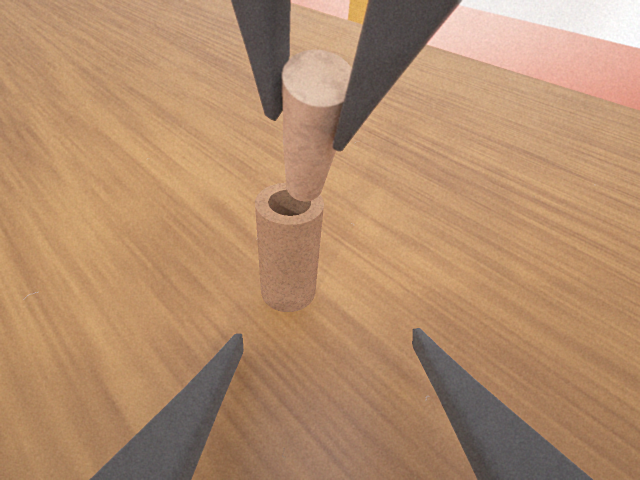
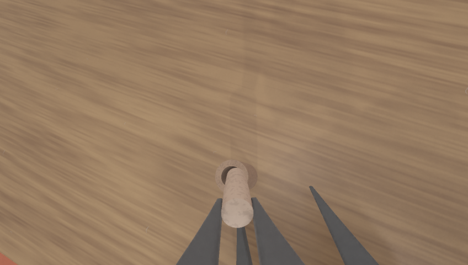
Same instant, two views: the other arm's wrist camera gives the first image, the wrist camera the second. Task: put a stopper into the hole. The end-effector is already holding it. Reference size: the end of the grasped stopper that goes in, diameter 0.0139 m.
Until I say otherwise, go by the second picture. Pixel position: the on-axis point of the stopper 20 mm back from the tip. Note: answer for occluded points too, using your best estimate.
(236, 190)
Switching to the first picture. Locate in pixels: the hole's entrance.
(289, 202)
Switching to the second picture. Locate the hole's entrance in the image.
(231, 176)
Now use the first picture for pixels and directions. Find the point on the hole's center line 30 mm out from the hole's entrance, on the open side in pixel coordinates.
(291, 115)
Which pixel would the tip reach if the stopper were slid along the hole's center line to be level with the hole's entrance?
(303, 206)
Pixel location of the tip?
(304, 184)
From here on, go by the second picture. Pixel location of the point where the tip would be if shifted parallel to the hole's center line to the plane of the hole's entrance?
(238, 176)
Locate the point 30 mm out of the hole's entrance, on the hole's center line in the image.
(218, 176)
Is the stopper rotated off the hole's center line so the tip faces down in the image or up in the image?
up
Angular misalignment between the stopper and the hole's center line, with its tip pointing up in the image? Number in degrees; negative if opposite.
22
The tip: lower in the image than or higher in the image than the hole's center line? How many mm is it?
0.2 mm higher
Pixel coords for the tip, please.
(236, 176)
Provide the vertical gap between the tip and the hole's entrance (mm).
8.5
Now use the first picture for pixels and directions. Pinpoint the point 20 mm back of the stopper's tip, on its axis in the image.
(309, 146)
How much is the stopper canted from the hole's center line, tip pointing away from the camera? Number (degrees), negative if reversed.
26
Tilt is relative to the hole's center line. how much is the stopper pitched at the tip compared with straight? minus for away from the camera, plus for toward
-26°
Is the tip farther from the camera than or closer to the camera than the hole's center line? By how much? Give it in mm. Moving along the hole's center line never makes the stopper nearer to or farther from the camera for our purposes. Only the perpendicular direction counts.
1.9 mm closer
